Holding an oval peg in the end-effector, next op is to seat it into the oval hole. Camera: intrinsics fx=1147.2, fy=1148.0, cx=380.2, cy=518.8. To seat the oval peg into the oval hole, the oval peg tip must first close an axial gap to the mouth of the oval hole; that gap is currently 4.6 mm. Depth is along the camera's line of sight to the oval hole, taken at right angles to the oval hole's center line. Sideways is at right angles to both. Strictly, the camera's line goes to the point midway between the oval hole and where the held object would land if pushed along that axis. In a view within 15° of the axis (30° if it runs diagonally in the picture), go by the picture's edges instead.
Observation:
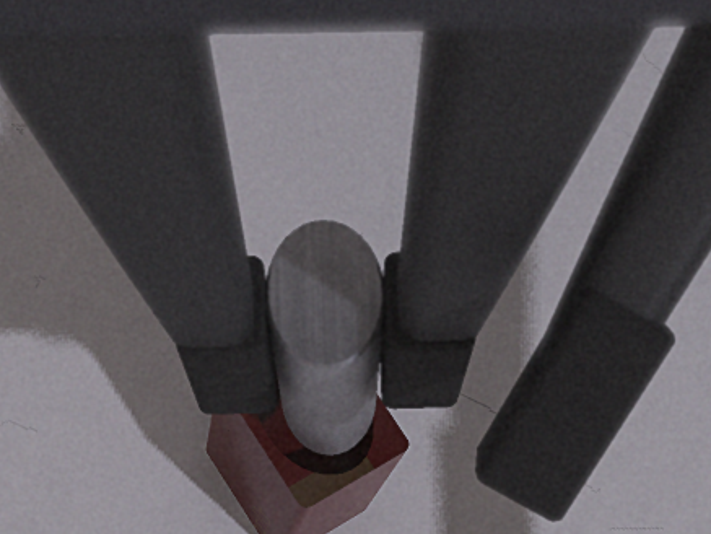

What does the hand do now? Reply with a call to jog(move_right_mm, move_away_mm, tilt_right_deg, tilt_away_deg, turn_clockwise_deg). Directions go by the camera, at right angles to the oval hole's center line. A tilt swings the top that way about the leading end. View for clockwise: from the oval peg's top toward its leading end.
jog(-0.9, -1.2, 8, 6, -31)
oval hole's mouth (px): (314, 410)
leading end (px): (328, 394)
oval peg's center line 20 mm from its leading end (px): (326, 339)
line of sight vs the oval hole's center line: 22 deg
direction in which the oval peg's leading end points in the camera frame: [-0.03, 0.22, 0.97]
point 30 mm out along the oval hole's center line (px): (351, 320)
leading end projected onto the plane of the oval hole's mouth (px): (323, 406)
